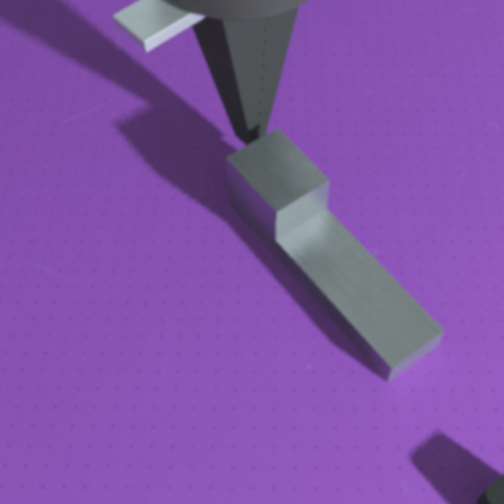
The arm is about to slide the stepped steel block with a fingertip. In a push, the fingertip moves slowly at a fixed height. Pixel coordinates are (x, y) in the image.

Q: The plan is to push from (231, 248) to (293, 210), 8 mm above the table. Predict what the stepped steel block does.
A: It slides, and turns clockwise by about 25° (seen from above).
